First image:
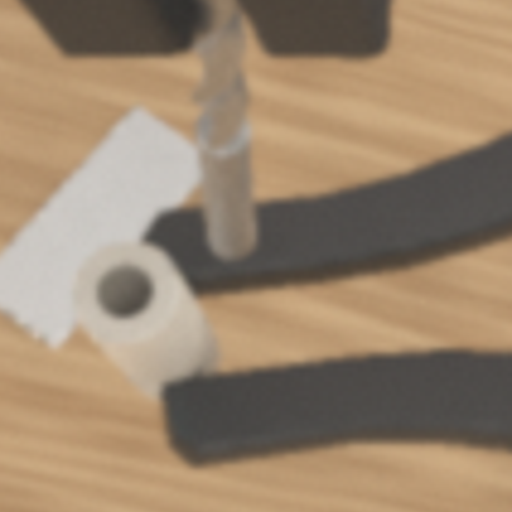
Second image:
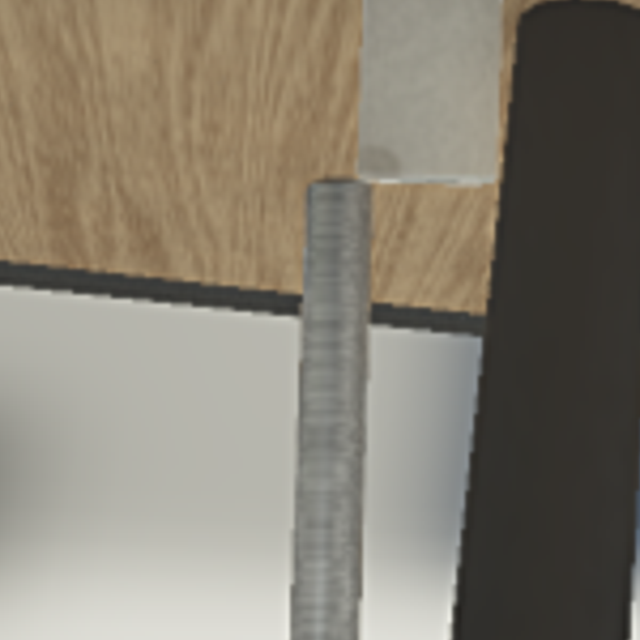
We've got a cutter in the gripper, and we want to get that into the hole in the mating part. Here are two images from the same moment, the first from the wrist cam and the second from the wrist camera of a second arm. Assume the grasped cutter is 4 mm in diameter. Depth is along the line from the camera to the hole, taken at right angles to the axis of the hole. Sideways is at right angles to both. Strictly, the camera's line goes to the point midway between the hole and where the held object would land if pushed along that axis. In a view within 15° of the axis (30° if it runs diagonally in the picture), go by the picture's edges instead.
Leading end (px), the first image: (232, 238)
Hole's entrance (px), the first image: (125, 291)
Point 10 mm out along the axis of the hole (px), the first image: (99, 257)
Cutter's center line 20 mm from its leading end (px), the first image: (225, 164)
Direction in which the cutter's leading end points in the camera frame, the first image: [-0.19, 0.28, 0.94]
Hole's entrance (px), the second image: (427, 182)
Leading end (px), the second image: (340, 181)
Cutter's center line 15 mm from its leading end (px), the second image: (332, 427)
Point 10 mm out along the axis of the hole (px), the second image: (422, 329)
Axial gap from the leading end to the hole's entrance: 0.3 mm
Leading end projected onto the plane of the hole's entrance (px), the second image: (340, 175)
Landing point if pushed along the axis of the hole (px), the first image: (233, 239)
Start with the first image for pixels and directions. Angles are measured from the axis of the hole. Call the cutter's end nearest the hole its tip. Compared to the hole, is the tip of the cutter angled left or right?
Left.
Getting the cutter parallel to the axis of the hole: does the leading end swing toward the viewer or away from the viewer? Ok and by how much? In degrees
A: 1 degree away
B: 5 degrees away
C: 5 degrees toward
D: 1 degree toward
C
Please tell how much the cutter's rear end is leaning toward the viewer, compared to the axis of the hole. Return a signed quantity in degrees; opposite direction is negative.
5
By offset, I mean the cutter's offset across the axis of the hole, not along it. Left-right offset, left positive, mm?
-10.2 mm
